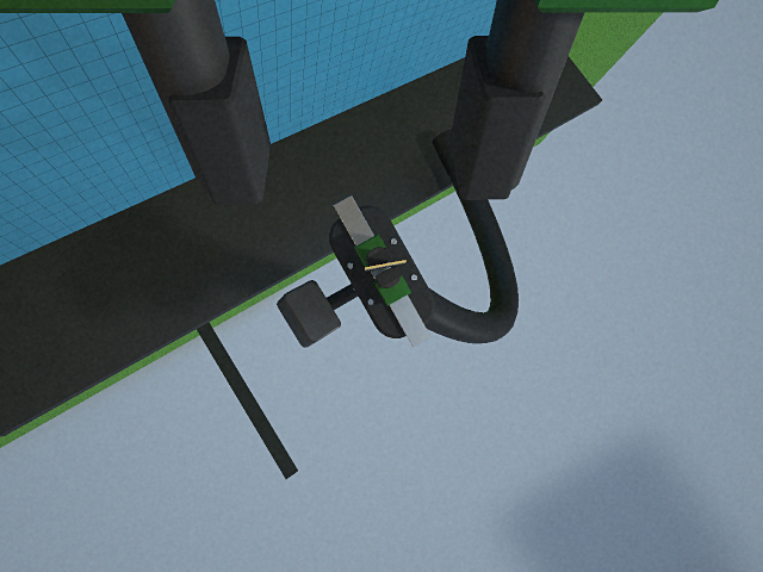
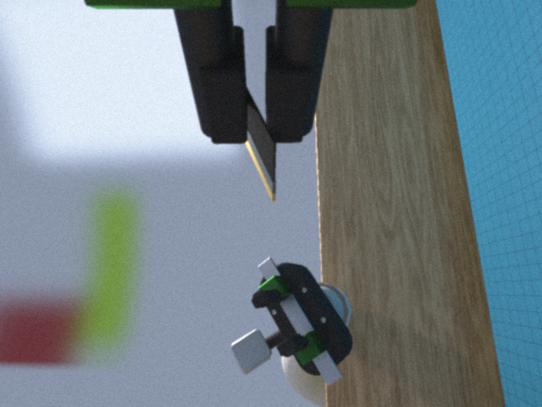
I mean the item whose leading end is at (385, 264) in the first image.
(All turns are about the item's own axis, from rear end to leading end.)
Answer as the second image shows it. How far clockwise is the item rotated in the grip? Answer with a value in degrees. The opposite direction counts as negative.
-19
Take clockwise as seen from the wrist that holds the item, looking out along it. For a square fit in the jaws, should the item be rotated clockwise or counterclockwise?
Clockwise
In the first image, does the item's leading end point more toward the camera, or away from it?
Toward
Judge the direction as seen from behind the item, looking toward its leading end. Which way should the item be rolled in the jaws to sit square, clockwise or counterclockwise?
Clockwise
